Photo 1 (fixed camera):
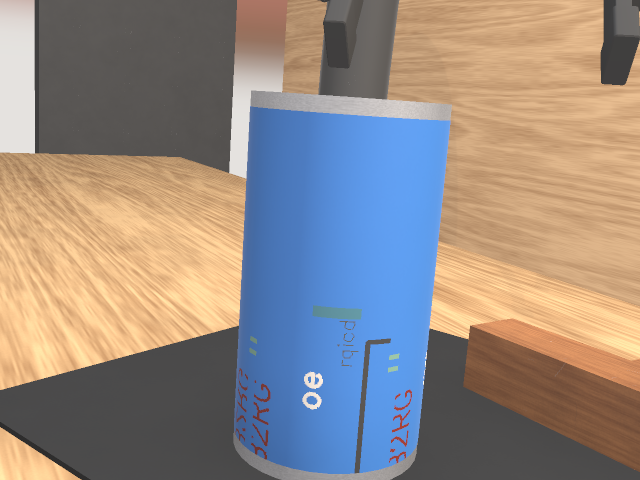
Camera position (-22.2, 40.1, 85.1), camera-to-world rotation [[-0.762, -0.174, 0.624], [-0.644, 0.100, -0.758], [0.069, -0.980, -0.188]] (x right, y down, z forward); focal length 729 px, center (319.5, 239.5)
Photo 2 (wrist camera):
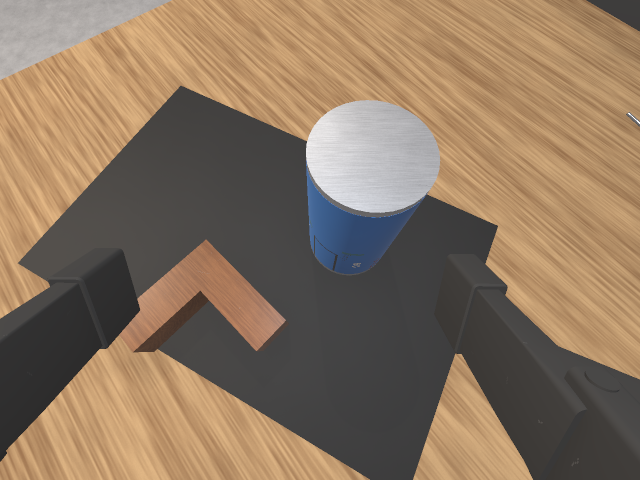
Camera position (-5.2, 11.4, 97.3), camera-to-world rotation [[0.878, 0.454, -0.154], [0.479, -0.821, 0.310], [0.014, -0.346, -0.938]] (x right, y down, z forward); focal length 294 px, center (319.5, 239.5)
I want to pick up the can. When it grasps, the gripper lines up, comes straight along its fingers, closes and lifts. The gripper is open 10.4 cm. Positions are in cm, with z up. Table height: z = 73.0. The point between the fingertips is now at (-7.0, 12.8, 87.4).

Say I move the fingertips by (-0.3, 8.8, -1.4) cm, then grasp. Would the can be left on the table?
No.

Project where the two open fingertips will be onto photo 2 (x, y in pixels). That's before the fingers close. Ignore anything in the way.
(271, 125) and (487, 130)

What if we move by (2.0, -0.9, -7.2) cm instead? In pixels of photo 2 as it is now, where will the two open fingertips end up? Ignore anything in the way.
(226, 341) and (415, 343)

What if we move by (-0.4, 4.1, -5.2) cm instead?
(232, 233) and (421, 236)
